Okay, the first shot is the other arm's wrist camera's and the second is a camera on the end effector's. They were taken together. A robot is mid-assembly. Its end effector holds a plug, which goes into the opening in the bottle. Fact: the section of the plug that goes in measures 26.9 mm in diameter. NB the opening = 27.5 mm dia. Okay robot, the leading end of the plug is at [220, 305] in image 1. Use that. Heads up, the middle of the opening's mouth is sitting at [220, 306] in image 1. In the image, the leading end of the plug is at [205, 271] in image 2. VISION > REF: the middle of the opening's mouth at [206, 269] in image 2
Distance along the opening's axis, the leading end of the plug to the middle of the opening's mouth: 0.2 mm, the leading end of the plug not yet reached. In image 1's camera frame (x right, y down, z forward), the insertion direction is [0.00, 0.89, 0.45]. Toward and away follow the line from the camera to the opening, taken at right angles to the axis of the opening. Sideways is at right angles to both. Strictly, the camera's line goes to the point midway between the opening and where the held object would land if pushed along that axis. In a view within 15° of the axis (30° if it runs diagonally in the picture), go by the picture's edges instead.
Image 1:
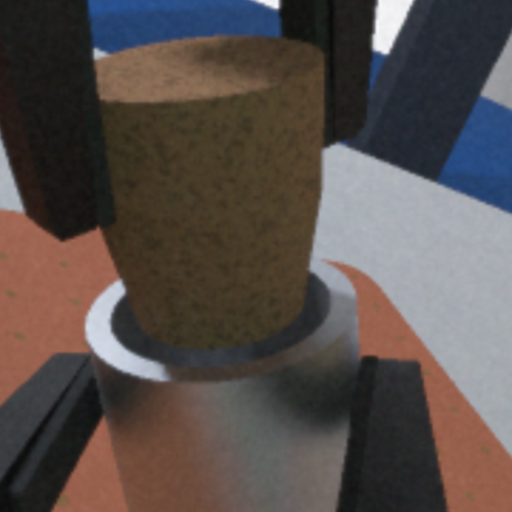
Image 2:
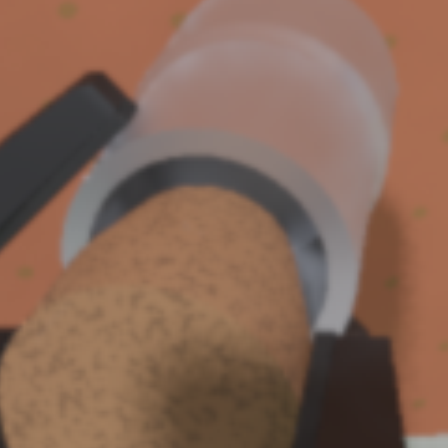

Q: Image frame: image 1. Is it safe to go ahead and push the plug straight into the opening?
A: Yes. It's lined up and straight, so push it straight in.
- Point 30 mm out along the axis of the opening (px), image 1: [194, 65]
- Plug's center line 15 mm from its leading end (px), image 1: [207, 190]
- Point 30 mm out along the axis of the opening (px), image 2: [145, 424]
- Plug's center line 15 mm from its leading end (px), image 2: [178, 340]
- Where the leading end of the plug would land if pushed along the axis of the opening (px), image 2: [206, 270]
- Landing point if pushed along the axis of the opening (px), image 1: [220, 306]
